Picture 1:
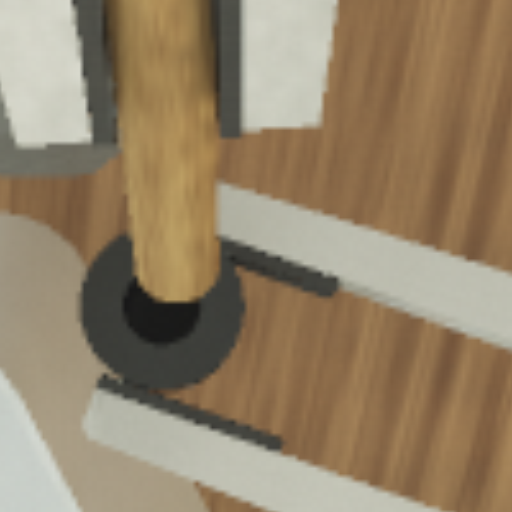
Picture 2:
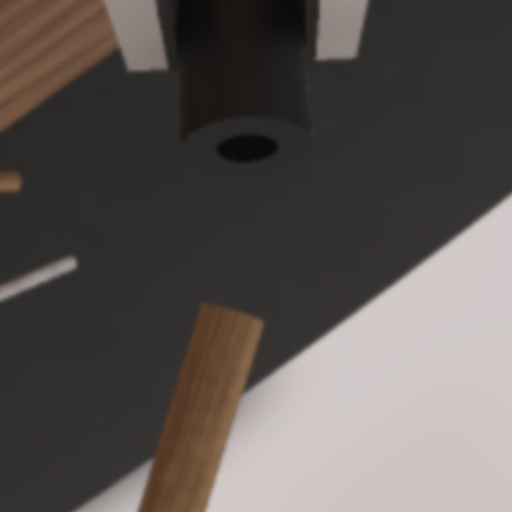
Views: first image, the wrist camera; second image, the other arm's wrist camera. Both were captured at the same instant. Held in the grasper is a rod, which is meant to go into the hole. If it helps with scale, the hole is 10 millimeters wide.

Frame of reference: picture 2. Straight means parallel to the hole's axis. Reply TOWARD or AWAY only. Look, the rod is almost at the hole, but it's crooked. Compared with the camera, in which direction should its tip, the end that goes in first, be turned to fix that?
AWAY

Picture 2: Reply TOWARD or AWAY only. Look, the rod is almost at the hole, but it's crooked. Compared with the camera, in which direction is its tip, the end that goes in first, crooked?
TOWARD

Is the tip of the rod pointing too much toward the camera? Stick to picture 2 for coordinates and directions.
Yes

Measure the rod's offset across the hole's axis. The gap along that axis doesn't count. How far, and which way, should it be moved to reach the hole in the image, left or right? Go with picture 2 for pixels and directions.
3.6 mm right

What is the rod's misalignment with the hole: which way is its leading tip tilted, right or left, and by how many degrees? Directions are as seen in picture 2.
Right, 20 degrees
